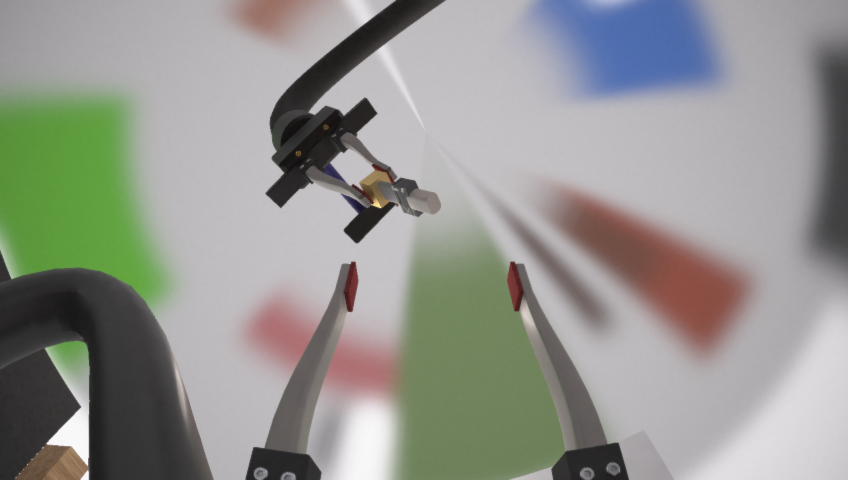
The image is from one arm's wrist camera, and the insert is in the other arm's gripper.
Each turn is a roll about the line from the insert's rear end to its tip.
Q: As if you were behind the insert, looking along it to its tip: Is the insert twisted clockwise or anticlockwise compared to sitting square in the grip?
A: anticlockwise
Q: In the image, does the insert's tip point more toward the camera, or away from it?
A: toward
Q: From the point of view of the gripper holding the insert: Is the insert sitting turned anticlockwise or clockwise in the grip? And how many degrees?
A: 13° anticlockwise
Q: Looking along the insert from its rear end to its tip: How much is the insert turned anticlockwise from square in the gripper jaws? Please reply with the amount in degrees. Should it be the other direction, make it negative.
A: +13
